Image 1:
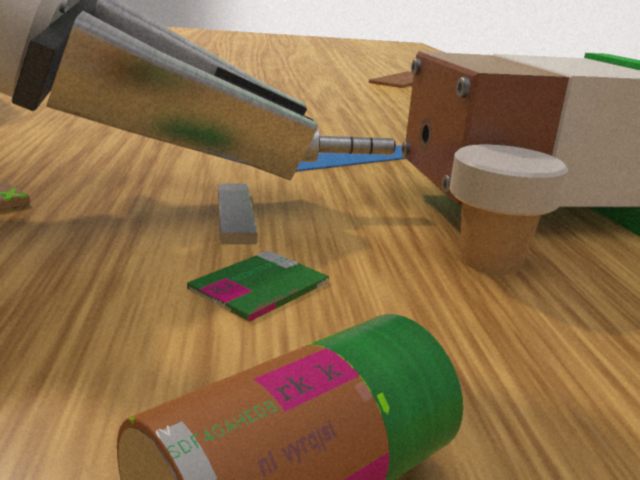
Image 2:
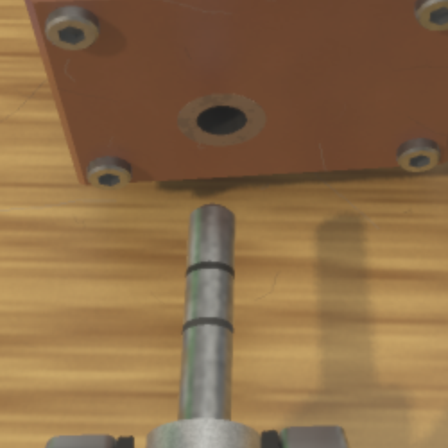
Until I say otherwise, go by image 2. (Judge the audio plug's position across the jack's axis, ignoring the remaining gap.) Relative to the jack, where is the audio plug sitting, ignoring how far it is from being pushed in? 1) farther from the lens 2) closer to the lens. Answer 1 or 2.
1
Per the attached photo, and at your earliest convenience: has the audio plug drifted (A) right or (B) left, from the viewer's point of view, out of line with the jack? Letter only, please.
B
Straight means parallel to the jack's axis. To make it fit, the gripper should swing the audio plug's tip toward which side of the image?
Left
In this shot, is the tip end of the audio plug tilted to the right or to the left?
It's tilted to the right.
